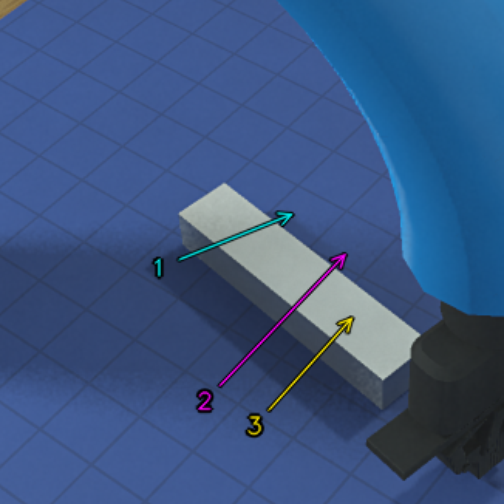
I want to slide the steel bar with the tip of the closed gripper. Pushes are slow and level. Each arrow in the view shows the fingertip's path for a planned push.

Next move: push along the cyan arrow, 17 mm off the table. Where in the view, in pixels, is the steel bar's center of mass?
(299, 290)

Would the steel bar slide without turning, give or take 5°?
No
